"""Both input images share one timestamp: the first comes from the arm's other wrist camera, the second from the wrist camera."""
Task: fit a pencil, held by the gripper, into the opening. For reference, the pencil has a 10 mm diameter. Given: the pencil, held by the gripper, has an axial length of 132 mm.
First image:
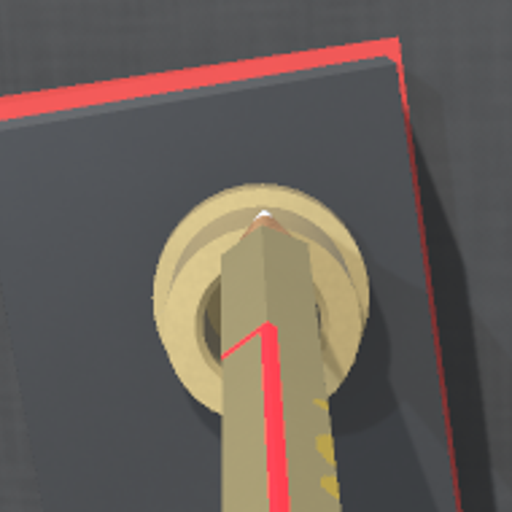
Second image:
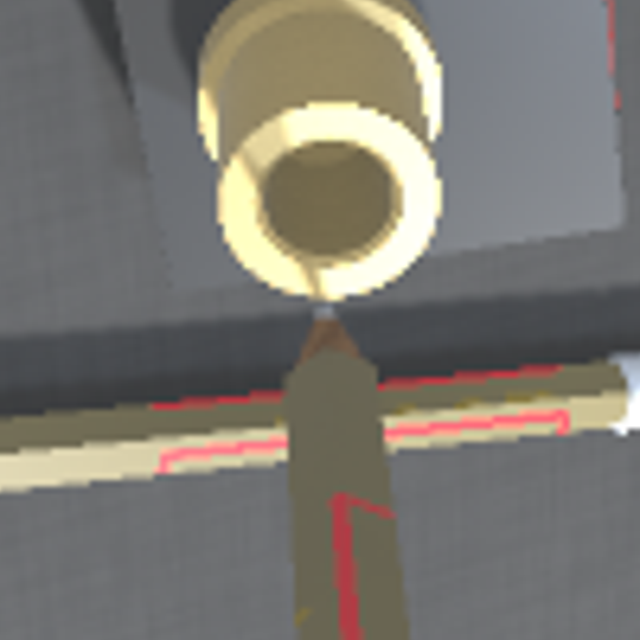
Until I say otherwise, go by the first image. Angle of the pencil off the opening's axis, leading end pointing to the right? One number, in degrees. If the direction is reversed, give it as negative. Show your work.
Leading end at (264, 215)
50 mm back along its center line: (273, 367)
If it were straight, that would be at (269, 277)
The difference has a component of 5.9 px to the right
At about 11.43 px/mm, that's 5.9 / 11.43 = 0.5 mm
Its rear end leans asin(0.5 / 50) = 1° that way, so its leading end points to the left
Final answer: -1
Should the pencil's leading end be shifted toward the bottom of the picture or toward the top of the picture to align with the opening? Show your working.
Leading end at (264, 215), opening at (262, 326)
Gap along the axis ≈ 0.2 mm
Pushed straight in, it lands at (264, 215)
Its miss has a component of 111.4 px toward the top of the picture
Scale that way ≈ 9.27 px/mm
Offset = 111.4 / 9.27 = 12.0 mm
Final answer: down
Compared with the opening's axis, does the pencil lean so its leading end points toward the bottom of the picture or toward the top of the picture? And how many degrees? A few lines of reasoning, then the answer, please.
Leading end at (264, 215)
50 mm back along its center line: (273, 367)
If it were straight, that would be at (269, 277)
The difference has a component of 90.9 px toward the bottom of the picture
At about 11.42 px/mm, that's 90.9 / 11.42 = 8.0 mm
Its rear end leans asin(8.0 / 50) = 9° that way, so its leading end points toward the top of the picture
Final answer: 9° up
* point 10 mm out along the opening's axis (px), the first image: (262, 341)
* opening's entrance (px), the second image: (328, 202)
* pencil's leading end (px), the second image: (325, 308)
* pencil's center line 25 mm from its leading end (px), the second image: (334, 411)
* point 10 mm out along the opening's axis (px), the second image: (333, 254)
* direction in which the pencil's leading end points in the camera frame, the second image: [0.02, -0.44, 0.90]
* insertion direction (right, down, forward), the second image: [0.01, -0.58, 0.81]
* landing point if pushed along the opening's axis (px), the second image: (324, 307)
